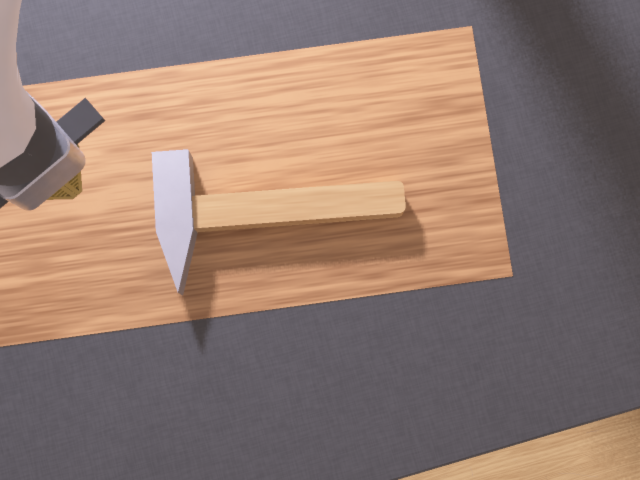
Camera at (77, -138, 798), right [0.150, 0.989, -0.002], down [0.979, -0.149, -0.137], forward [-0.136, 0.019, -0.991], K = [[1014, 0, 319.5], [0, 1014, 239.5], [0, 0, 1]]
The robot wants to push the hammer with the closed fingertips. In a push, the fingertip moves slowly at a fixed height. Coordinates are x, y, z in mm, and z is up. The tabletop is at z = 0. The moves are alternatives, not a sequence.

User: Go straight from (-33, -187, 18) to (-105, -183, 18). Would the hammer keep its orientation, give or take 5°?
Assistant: No.

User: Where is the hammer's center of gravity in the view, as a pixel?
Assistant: (186, 209)

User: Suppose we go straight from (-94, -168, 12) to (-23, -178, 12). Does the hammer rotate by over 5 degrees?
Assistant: Yes

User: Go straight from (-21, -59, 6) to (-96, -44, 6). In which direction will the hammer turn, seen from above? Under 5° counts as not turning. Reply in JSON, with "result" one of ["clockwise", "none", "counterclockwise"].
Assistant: {"result": "counterclockwise"}

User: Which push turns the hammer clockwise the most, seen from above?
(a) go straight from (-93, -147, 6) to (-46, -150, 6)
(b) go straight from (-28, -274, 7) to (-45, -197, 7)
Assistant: (a)

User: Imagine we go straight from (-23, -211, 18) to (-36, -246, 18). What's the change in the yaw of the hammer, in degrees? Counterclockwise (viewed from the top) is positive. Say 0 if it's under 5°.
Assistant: -25

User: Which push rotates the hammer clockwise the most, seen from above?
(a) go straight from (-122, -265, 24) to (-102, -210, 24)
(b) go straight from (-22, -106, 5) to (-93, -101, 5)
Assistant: (a)

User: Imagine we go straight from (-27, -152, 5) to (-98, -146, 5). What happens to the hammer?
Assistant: It slides, and turns counterclockwise by about 35° (seen from above).
